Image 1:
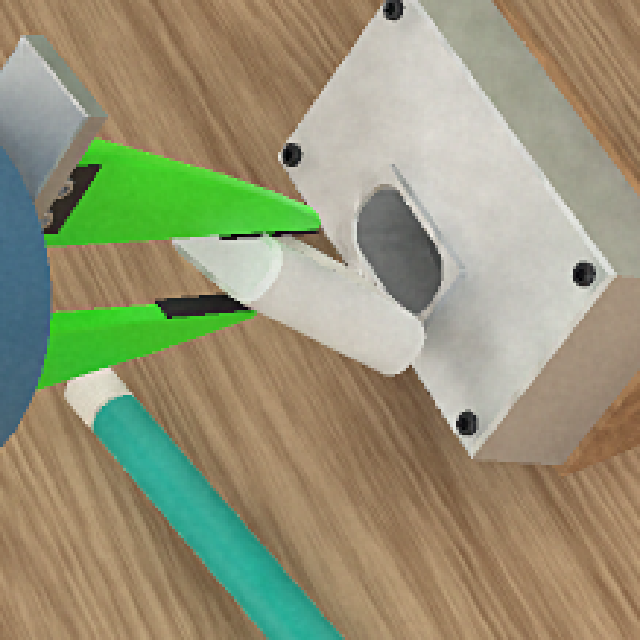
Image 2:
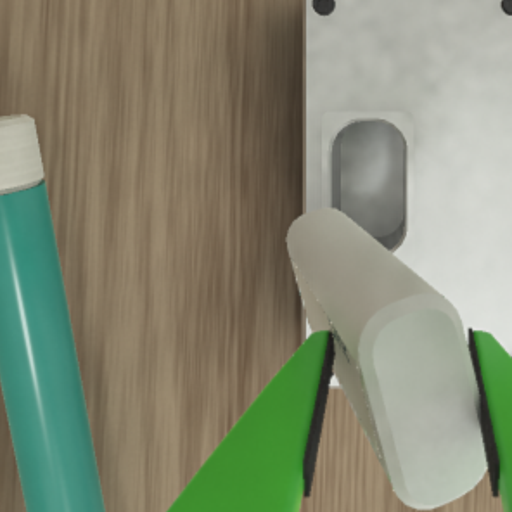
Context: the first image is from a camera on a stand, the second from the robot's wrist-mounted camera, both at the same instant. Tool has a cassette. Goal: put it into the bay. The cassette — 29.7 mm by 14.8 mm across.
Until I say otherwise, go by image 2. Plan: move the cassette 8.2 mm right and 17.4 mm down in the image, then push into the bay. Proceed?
No. That move goes the wrong way. Tilt the cassette's rear end 19° left and 3° up in the image, pivoting on its leading end. Roll it 15° clockwise, as seen from its rear end. Shift the cassette 8.2 mm right and 17.4 mm up in the image. Then slide it straight in.

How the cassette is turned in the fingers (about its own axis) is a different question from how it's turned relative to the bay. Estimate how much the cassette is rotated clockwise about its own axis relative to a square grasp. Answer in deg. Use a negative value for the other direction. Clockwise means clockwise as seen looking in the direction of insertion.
-14
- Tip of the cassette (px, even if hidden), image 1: [374, 325]
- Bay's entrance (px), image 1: [396, 250]
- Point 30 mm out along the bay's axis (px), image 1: [299, 237]
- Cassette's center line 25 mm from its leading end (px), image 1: [317, 295]
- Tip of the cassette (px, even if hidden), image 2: [328, 272]
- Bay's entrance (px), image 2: [367, 188]
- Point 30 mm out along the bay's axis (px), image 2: [360, 205]
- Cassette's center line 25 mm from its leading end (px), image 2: [356, 309]
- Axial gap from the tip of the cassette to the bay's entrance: 11.9 mm
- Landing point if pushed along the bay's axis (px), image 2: [333, 260]
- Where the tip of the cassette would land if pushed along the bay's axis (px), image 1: [412, 329]

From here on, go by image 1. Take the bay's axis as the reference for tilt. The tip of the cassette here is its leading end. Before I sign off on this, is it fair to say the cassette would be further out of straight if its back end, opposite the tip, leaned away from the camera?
No

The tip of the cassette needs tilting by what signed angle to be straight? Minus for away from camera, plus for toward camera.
+14°
